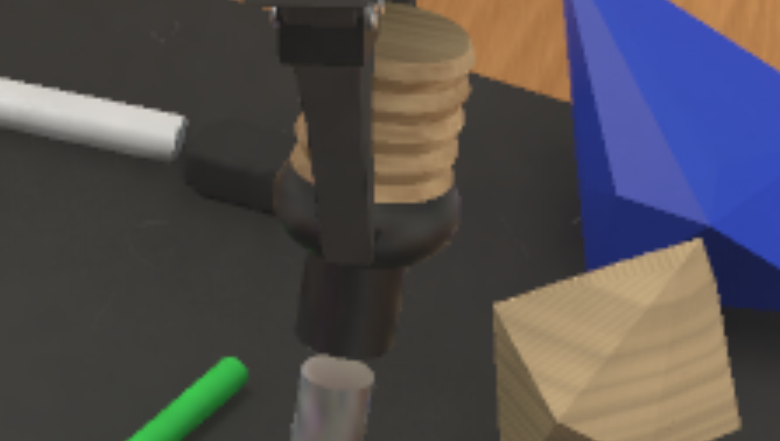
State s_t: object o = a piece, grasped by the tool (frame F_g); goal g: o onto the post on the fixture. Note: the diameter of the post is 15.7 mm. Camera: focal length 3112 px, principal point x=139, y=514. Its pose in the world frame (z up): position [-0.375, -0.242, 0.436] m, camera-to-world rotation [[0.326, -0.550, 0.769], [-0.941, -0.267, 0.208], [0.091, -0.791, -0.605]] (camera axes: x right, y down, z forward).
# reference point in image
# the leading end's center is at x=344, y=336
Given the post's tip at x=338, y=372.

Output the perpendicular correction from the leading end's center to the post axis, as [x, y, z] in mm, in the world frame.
[0.0, 0.0, 0.0]
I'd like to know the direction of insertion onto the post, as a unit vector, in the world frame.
[-0.11, -0.01, -0.99]
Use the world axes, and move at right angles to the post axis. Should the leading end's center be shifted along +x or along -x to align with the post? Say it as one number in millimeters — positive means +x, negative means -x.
0
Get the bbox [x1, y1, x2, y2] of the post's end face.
[301, 354, 374, 390]
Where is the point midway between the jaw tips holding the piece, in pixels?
x=368, y=219
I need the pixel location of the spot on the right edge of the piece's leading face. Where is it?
x=393, y=344
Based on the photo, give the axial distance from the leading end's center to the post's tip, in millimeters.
9
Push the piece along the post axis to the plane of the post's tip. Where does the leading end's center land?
x=338, y=372
